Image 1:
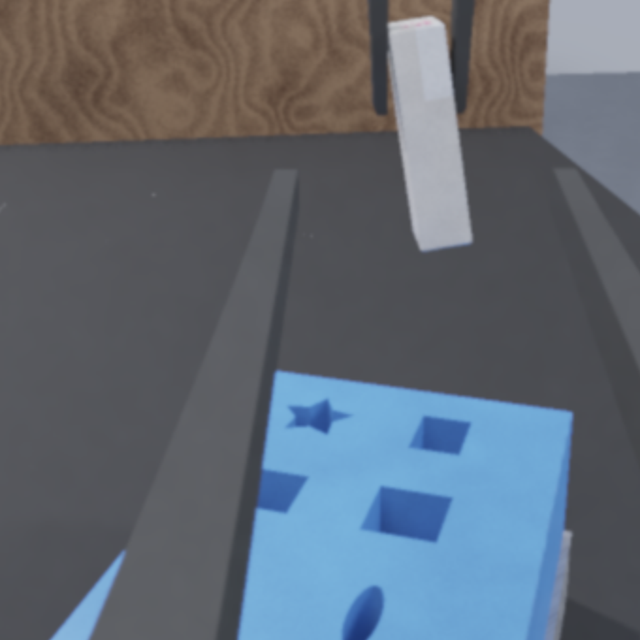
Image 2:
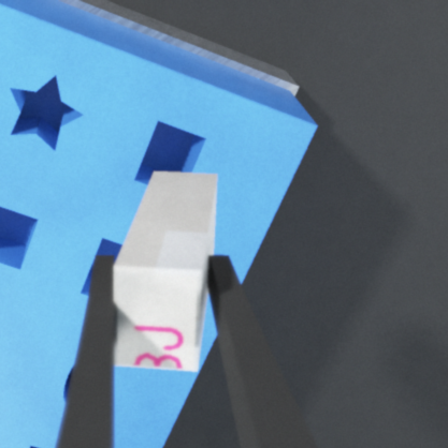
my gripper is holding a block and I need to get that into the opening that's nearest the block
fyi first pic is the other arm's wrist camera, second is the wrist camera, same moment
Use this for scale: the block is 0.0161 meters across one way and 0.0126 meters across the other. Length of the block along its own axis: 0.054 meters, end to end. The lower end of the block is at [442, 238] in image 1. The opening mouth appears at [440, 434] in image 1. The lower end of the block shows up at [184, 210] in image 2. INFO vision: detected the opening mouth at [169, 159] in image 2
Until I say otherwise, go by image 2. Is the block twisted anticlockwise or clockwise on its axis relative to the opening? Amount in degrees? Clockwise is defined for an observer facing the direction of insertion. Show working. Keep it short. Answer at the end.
Across its tip, its midline runs from [156, 209] to [212, 212]
Matched to the opening, that would run from [158, 199] to [210, 221]
So it's rolled about 21° anticlockwise
Final answer: Anticlockwise, 21°
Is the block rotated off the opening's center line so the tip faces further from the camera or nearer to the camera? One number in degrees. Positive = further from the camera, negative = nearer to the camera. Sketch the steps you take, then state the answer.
Tip at [184, 210]
50 mm back along its center line: [158, 311]
If it were straight, that would be at [208, 327]
The difference has a component of 23.4 px nearer to the camera
At about 5.91 px/mm, that's 23.4 / 5.91 = 4.0 mm
Its rear end leans asin(4.0 / 50) = 5° that way, so its tip points further from the camera
Final answer: 5
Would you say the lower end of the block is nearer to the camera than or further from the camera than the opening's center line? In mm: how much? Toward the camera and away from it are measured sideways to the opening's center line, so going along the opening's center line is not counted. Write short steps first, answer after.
Image 2: tip at [184, 210], opening at [169, 159]
Image 1: tip at [442, 238], opening at [440, 434]
Let g be the gap along the axis, d the offset away from image 2's camera, and s the offset to the right in image 2
s ≈ 1.0 mm
In image 2 it looks 10.6 mm out along the axis: 0.3 g + 0.95 d - 0.01 s = 10.6
In image 1 it looks 47.9 mm out along the axis: 0.86 g - 0.48 d + 0.19 s = 47.9
Solving: g = 52.5 mm, d = -5.4 mm
Final answer: Nearer, 5.4 mm
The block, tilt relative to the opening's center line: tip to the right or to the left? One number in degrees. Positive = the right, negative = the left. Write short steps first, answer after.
Tip at [184, 210]
50 mm back along its center line: [158, 311]
If it were straight, that would be at [208, 327]
The difference has a component of 45.3 px to the left
At about 6.71 px/mm, that's 45.3 / 6.71 = 6.8 mm
Its rear end leans asin(6.8 / 50) = 8° that way, so its tip points to the right
Final answer: 8
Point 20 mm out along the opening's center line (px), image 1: [442, 366]
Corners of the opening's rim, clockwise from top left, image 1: [423, 415], [471, 422], [459, 455], [408, 447]
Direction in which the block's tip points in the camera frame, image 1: [0.15, 0.95, 0.29]
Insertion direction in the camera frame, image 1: [-0.01, 0.94, 0.33]
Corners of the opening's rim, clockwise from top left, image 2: [157, 120], [206, 138], [181, 197], [134, 180]
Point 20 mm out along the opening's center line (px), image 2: [174, 184]
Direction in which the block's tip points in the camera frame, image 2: [0.14, -0.39, 0.91]
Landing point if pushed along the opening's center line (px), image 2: [169, 138]
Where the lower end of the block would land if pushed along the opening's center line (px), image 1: [437, 423]
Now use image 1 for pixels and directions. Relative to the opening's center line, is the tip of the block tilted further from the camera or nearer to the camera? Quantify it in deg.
Nearer, 1°
